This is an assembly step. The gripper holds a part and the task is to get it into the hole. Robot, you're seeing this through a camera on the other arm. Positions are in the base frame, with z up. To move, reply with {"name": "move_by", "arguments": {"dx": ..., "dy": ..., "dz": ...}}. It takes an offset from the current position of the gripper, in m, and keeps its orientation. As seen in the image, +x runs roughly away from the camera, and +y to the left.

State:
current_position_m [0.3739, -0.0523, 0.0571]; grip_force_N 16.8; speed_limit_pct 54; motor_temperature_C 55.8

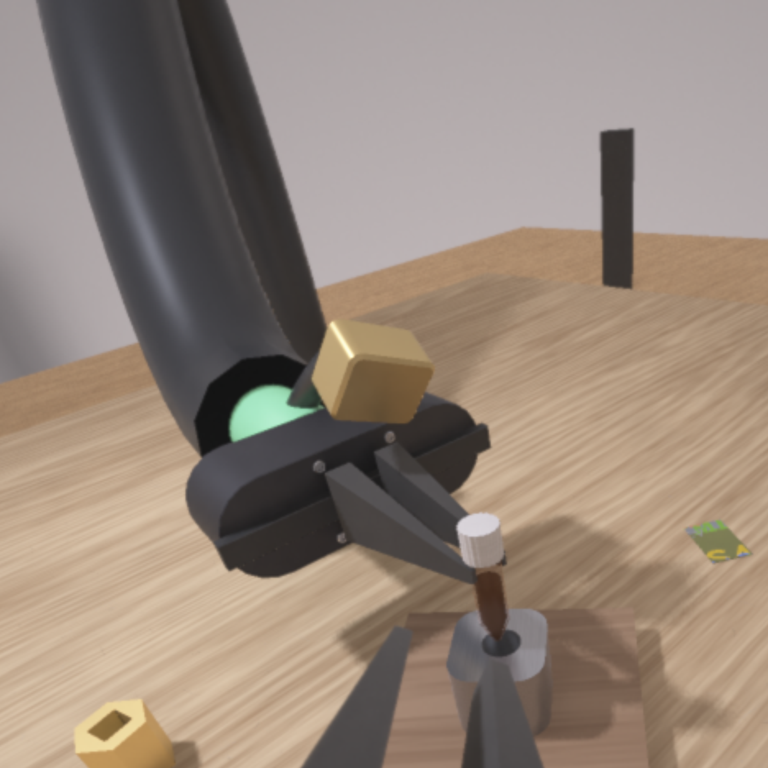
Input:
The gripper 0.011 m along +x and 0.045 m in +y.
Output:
{"name": "move_by", "arguments": {"dx": 0.0110, "dy": 0.0450, "dz": 0.0000}}
